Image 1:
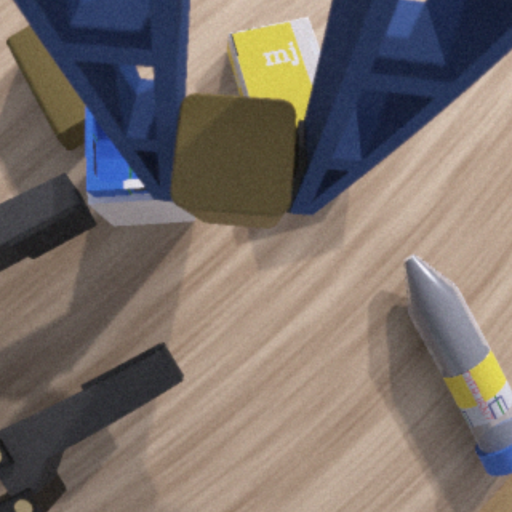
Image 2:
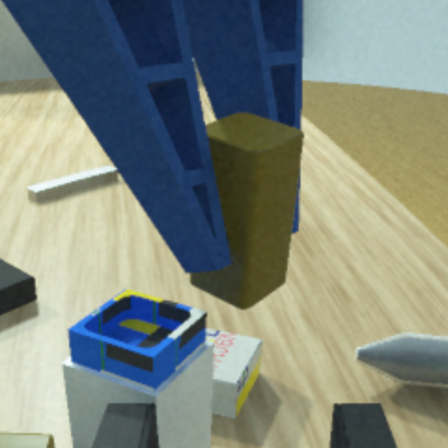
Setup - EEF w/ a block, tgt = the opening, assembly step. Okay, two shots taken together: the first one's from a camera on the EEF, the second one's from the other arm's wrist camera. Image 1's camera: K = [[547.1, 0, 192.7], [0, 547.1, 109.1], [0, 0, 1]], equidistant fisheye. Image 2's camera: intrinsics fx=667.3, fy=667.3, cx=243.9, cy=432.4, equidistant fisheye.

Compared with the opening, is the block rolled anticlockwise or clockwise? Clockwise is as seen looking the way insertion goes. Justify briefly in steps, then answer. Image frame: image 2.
Across its bottom, its midline runs from (210, 269) to (266, 296)
Matched to the opening, that would run from (207, 272) to (270, 293)
So it's rolled about 10° clockwise
Final answer: clockwise

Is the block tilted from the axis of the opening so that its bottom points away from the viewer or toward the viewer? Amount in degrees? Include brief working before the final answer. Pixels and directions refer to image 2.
Bottom at (238, 282)
30 mm back along its center line: (246, 174)
If it were straight, that would be at (245, 168)
The difference has a component of 5.0 px toward the viewer
At about 1.28 px/mm, that's 5.0 / 1.28 = 3.9 mm
Its top leans asin(3.9 / 30) = 7° that way, so its bottom points away from the viewer
Final answer: away, 7°

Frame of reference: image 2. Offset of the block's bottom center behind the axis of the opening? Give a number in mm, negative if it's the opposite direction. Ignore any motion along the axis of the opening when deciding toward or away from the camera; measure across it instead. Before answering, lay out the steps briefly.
Image 2: bottom at (238, 282), opening at (138, 319)
Image 1: bottom at (241, 185), opening at (134, 139)
Let g be the gap along the axis, d the offset away from image 2's camera, and s the offset to the right in image 2
s ≈ 24.1 mm
In image 2 it looks 8.7 mm out along the axis: 0.87 g + 0.49 d - 0.04 s = 8.7
In image 1 it looks 18.7 mm across the axis (right is positive): 0.98 d + 0.2 s = 18.7
Solving: g = 3.1 mm, d = 14.2 mm
Final answer: +14.2
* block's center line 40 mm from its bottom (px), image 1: (234, 154)
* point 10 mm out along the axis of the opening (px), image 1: (129, 126)
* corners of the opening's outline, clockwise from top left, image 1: (92, 103), (173, 97), (178, 177), (94, 182)
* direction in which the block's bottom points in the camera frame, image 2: [-0.07, 0.68, 0.73]
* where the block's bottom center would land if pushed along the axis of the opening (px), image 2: (237, 293)
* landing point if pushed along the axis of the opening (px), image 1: (240, 188)
